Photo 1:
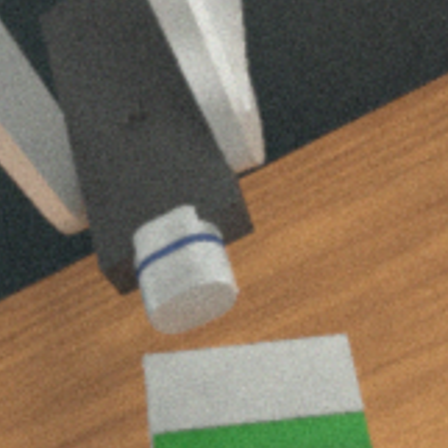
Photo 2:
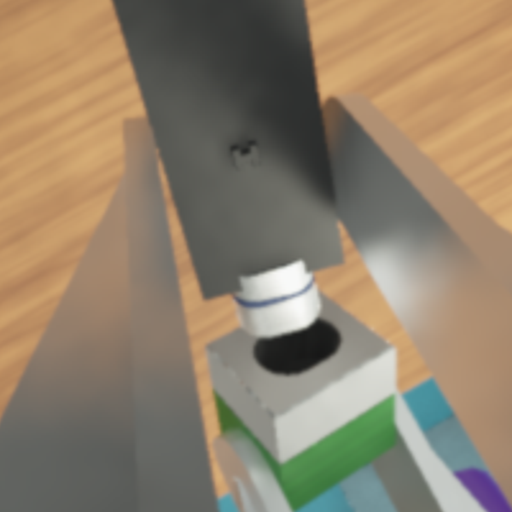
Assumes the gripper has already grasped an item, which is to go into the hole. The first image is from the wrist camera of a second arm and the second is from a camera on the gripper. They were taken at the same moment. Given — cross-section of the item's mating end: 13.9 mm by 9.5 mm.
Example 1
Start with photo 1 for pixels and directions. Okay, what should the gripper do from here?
Tilt the item's rear end 6.0 deg to the right, pivoting on its leading end. Roll it 23.7 deg anticlockwise, as seen from its rear end. Shift the item 4.6 mm to the right and 3.5 mm further from the camera. Then guide it straight in.

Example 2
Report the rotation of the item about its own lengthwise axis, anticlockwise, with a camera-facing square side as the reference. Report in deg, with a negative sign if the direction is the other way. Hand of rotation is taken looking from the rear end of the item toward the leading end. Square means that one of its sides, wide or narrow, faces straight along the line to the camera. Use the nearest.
-12.9

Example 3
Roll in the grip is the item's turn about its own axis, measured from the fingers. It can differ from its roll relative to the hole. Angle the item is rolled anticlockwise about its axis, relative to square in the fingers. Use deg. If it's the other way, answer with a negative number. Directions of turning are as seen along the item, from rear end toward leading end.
0.4
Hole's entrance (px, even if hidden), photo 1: (238, 387)
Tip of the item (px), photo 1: (193, 308)
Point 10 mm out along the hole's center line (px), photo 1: (228, 329)
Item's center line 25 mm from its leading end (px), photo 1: (156, 179)
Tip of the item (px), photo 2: (279, 313)
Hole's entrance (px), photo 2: (297, 344)
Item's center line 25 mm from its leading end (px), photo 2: (252, 195)
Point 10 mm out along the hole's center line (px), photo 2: (293, 302)
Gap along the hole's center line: 12.2 mm
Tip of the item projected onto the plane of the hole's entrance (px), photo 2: (284, 366)
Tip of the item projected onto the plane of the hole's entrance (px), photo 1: (204, 380)
